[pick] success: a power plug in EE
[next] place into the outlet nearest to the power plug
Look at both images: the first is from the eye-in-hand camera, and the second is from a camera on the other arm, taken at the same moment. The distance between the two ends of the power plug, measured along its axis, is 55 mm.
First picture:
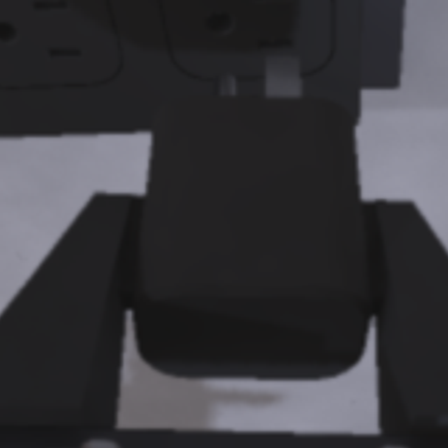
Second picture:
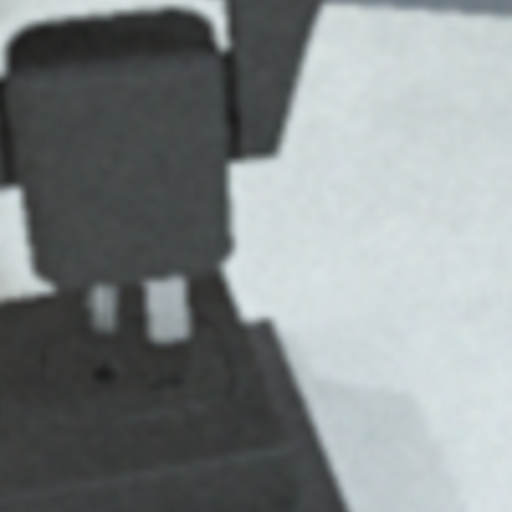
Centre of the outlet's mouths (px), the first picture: [248, 22]
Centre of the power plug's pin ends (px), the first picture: [254, 81]
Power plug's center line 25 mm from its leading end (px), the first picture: [253, 183]
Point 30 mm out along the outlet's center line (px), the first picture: [245, 134]
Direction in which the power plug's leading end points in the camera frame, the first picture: [0.00, -0.73, 0.68]
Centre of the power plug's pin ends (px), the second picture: [139, 322]
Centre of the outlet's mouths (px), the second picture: [136, 367]
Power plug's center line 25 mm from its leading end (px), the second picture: [126, 201]
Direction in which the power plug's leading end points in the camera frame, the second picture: [0.07, 0.82, 0.57]
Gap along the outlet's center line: 12.5 mm
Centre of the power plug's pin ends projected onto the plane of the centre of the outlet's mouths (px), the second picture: [145, 379]
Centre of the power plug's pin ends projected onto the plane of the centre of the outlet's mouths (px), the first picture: [255, 38]

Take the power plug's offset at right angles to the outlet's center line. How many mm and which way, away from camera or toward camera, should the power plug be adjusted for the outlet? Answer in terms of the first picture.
4.2 mm toward the camera.

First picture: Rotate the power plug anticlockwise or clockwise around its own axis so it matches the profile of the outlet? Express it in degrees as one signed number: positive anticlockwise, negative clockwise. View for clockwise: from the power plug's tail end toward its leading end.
5
